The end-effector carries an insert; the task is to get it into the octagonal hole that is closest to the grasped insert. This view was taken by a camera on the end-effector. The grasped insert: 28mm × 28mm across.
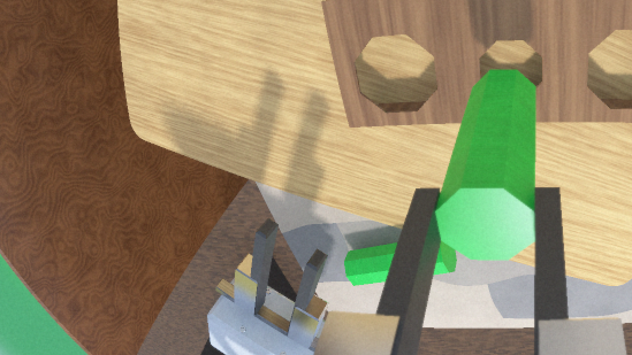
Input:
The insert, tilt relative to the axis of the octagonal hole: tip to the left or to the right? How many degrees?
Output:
0°

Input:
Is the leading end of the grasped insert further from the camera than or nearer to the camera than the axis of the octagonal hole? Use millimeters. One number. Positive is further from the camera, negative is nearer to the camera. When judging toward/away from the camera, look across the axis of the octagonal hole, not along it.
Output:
0.2

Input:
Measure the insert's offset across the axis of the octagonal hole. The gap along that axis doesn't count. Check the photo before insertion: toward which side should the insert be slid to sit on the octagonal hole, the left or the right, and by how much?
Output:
The right, 1.2 mm

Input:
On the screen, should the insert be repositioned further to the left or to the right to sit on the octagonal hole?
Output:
It should be repositioned further to the right.

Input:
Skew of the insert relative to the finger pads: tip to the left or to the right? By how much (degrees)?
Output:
0°
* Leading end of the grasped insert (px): (504, 98)
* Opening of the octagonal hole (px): (510, 70)
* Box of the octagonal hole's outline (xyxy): [479, 40, 542, 98]
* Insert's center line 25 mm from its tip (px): (500, 125)
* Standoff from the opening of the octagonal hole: 33.5 mm
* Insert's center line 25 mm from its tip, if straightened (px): (500, 125)
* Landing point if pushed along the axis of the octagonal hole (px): (508, 70)
